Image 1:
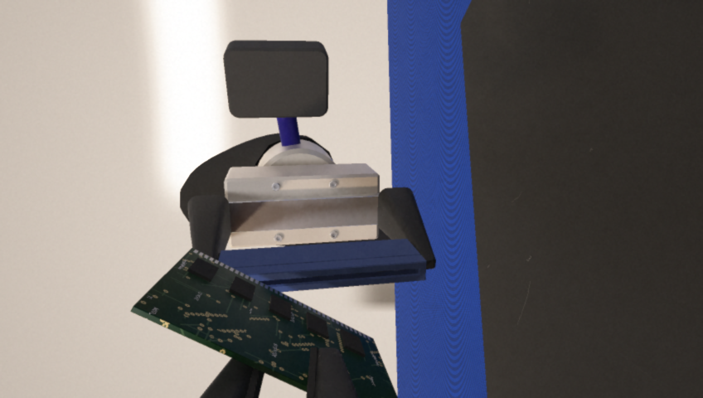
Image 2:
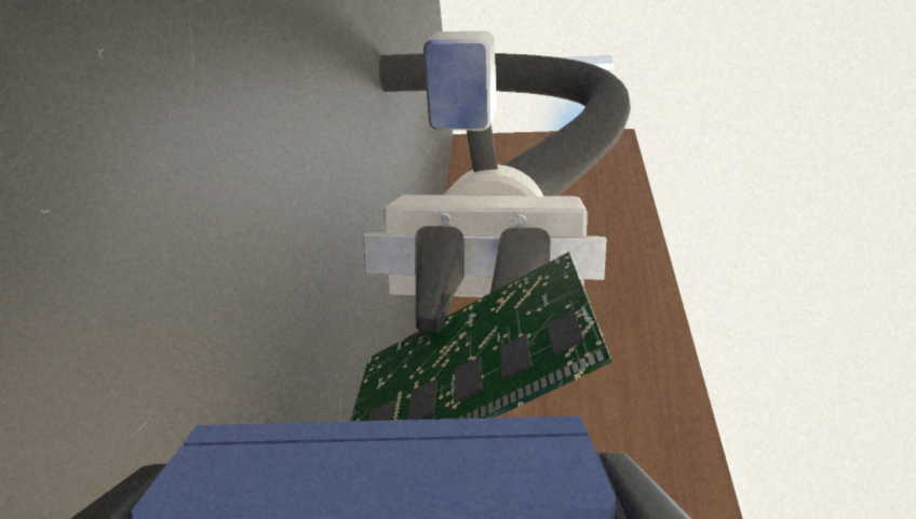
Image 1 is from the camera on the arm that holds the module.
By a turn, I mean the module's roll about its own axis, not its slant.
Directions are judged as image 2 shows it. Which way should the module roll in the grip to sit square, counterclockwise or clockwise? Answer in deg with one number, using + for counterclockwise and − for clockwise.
-30
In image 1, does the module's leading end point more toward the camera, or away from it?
Away
